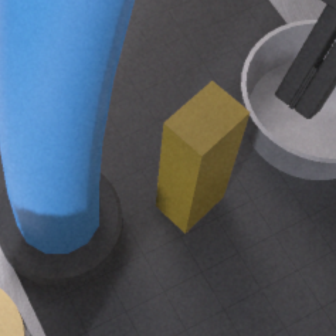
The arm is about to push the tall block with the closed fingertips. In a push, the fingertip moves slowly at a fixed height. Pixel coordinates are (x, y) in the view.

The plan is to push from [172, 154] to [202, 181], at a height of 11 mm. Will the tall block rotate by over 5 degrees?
Yes.
